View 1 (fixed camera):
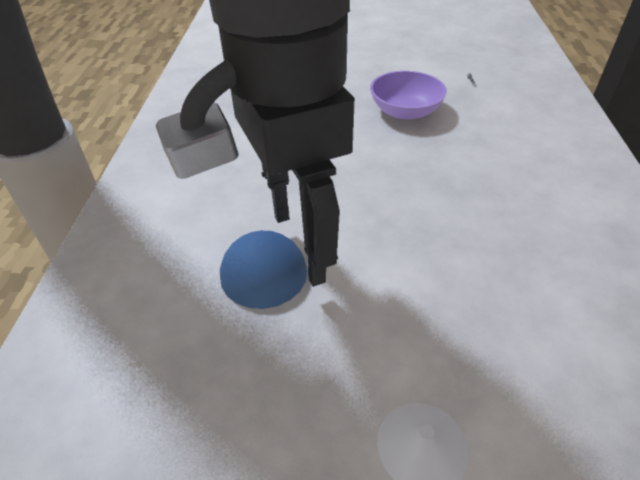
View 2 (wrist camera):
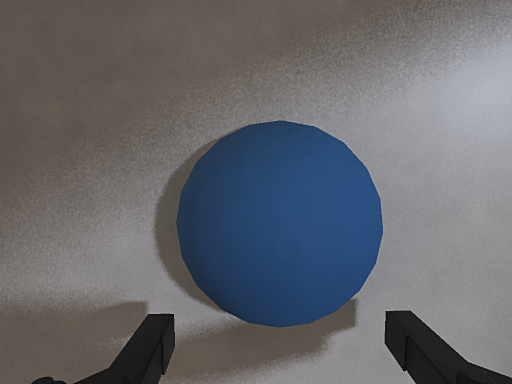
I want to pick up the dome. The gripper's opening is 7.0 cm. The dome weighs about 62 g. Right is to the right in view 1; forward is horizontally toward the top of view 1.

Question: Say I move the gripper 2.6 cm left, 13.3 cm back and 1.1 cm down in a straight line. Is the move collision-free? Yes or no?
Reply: No
